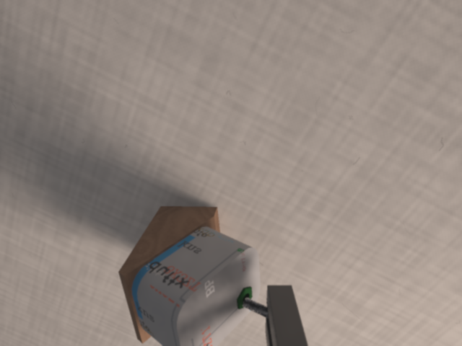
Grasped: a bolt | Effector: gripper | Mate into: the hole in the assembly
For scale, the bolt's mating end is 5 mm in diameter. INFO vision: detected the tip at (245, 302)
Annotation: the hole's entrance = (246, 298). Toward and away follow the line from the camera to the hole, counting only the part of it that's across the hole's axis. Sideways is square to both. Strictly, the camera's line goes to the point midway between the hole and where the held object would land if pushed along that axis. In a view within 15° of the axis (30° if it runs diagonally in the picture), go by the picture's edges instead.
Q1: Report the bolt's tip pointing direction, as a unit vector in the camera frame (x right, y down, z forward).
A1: [-0.78, -0.14, 0.61]

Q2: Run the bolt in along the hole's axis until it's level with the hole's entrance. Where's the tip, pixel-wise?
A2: (245, 302)

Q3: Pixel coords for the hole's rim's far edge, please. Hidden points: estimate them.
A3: (248, 299)

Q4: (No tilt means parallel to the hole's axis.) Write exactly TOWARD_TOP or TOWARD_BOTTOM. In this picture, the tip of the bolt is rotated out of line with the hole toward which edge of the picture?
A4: TOWARD_BOTTOM

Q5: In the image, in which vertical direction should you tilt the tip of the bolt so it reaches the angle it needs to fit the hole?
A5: Up

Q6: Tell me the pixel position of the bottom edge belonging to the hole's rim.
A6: (243, 303)

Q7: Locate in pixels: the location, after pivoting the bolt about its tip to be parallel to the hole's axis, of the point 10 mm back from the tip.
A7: (261, 312)

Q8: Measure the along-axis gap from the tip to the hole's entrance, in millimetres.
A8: 0.4 mm

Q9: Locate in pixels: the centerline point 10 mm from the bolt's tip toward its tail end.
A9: (262, 310)

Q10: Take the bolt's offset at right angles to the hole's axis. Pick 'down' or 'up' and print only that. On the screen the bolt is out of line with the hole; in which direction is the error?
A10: down

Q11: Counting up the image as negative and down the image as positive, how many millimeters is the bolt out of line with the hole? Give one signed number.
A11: +1.8 mm
